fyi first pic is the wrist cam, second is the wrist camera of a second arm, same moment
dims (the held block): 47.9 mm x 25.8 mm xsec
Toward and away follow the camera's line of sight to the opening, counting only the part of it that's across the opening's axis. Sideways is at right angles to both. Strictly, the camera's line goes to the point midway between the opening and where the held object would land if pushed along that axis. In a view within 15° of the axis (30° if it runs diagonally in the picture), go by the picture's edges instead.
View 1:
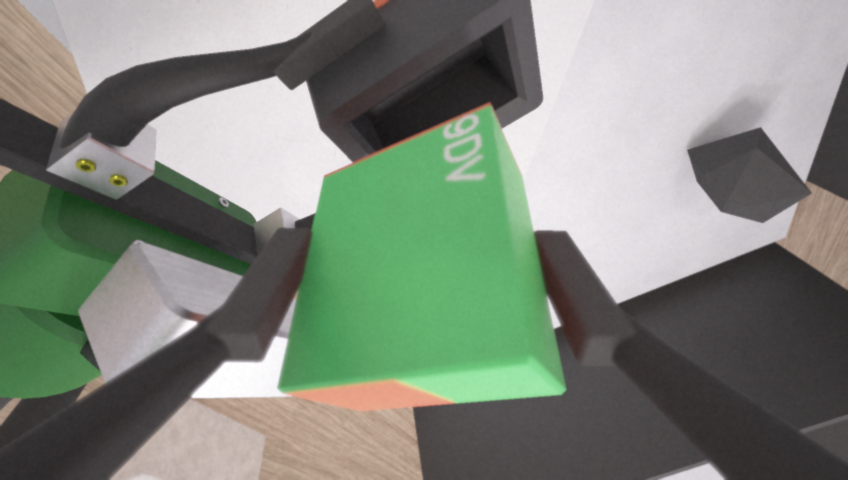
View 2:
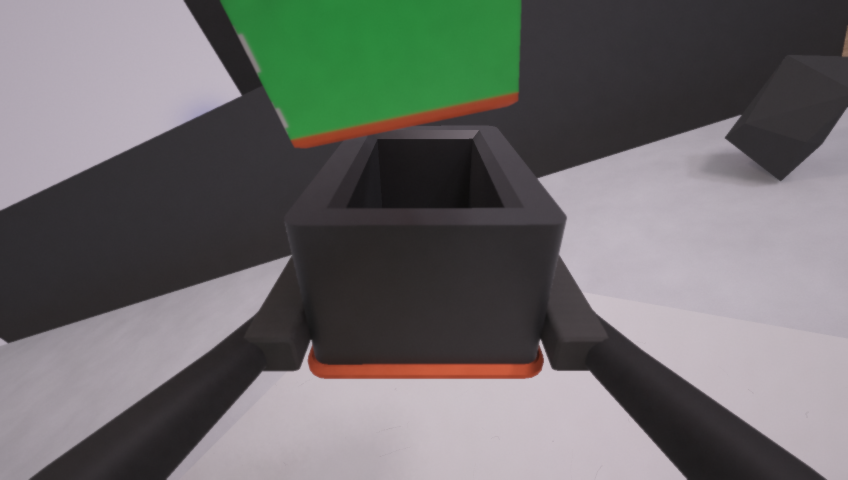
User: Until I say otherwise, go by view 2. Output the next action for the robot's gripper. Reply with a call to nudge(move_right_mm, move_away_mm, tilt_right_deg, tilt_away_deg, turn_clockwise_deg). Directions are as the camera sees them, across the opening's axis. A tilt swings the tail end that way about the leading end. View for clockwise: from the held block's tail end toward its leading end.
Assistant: nudge(5.1, 12.6, 10, 17, 5)
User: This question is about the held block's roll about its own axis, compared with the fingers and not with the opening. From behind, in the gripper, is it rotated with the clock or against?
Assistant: against
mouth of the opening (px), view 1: (442, 112)
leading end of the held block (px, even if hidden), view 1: (423, 173)
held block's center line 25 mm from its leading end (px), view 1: (422, 250)
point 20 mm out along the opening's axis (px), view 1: (467, 156)
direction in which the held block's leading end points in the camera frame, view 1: [0.01, -0.83, 0.55]
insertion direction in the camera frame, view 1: [-0.33, -0.80, 0.50]
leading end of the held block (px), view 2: (395, 54)
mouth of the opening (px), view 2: (425, 157)
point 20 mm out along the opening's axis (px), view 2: (424, 56)
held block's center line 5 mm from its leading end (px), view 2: (388, 20)
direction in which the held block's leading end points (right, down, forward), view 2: [0.16, 0.66, 0.73]
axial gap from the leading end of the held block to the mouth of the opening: 20.8 mm
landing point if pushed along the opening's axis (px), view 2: (400, 177)
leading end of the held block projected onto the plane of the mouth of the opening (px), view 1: (400, 125)
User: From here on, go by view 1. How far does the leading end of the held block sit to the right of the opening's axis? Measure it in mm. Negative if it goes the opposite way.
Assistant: -12.9
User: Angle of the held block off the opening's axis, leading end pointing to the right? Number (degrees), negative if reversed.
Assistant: 18
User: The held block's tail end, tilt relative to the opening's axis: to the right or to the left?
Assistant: left
